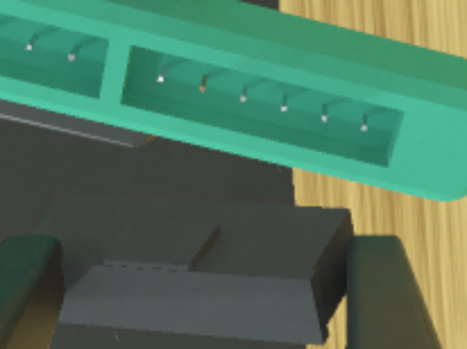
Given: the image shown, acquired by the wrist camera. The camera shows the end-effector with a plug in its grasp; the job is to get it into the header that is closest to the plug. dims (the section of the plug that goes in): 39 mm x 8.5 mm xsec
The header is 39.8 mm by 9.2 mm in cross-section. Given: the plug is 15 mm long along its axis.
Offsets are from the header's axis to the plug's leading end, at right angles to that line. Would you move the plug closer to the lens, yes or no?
Yes
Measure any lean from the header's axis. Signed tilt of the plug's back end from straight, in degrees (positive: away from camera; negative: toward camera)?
+11°
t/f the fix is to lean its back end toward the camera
true
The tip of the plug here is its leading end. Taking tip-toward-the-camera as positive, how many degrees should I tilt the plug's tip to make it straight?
-11 degrees
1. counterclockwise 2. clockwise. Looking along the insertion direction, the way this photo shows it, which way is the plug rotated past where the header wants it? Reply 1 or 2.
1
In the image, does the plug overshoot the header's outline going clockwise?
No.
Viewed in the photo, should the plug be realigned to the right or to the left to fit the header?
Right
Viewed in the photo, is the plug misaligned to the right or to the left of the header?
Left
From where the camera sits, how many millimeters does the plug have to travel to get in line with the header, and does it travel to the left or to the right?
4.0 mm, to the right
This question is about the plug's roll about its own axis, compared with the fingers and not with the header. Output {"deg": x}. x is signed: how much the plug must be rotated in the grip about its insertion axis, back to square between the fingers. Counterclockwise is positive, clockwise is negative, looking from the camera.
{"deg": -9}
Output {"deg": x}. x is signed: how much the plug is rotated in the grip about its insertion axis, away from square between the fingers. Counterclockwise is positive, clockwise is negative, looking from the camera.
{"deg": 9}
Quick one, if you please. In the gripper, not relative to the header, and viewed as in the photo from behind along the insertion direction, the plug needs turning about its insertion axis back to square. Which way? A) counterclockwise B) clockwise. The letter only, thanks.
B
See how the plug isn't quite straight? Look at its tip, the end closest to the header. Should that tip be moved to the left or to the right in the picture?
Left
